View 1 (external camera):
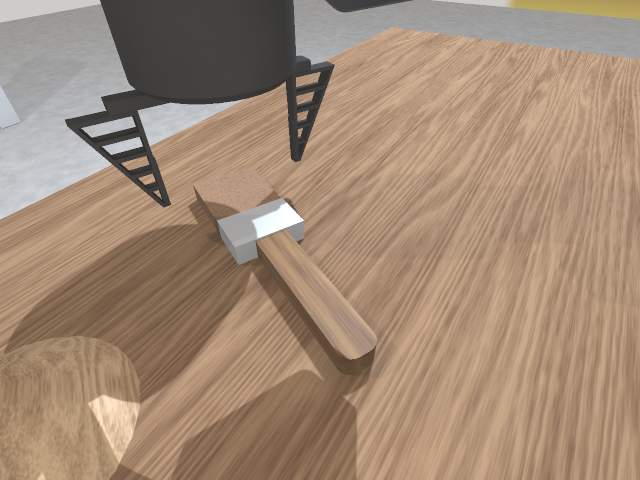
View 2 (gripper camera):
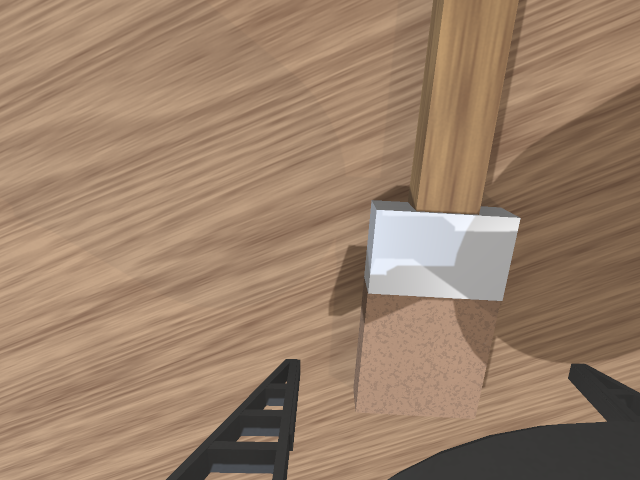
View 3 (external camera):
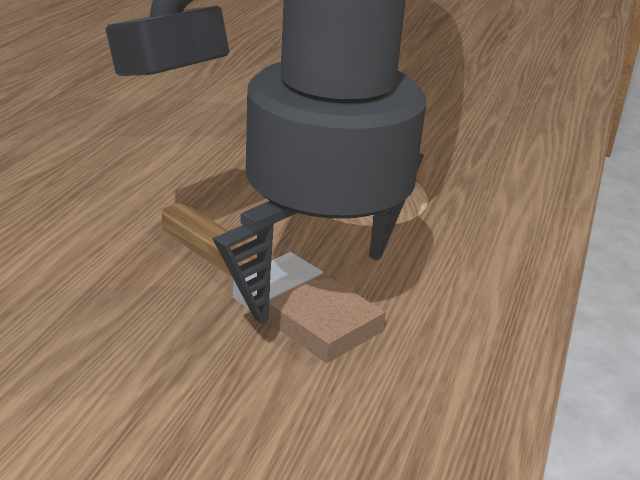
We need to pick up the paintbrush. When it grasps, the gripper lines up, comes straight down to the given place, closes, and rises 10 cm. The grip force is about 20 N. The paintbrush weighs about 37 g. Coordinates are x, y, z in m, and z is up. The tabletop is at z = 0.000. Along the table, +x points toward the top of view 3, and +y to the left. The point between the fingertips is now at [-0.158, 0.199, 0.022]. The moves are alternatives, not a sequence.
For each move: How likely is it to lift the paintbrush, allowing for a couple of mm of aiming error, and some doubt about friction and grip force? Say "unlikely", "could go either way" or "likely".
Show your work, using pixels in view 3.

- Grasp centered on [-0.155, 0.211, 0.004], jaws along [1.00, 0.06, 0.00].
Open fingertips: [293, 270] and [300, 361]
Their height above the table: 0.004 m
Way in: a finger hits the paintbrush at [290, 255].
Answer: unlikely

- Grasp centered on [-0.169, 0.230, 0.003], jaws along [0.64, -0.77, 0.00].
Open fingertips: [190, 357] and [318, 303]
Their height above the table: 0.003 m
Way in: a finger hits the paintbrush at [317, 286].
Answer: unlikely

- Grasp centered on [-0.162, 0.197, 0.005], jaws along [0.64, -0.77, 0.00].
Open fingertips: [259, 346] and [379, 293]
Their height above the table: 0.005 m
Way in: clear.
The fingers overlap it by 0.007 m from their tips.
Width at the pads: 0.040 m
Once gripped, the pads press on it head-on.
Weight: about 37 g
Center of mass: [268, 279], 0.044 m horizontally from the middle of where it's gripped
The pads can hold that.
Answer: likely

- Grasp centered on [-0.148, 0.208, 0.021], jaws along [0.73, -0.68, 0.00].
Open fingertips: [247, 308] and [354, 251]
Their height above the table: 0.021 m
Way in: clear.
Between the pads: nothing. They close 0.009 m short of it.
Answer: unlikely

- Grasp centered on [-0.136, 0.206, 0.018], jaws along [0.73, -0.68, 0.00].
Open fingertips: [253, 298] and [357, 244]
Their height above the table: 0.018 m
Way in: clear.
Between the pads: nothing. They close 0.005 m short of it.
Answer: unlikely
